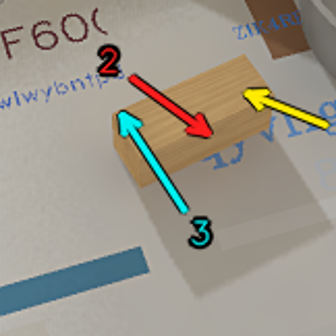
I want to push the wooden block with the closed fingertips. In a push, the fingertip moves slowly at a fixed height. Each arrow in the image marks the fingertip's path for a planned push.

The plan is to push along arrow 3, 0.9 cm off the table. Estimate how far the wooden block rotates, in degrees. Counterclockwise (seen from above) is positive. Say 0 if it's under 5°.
-55
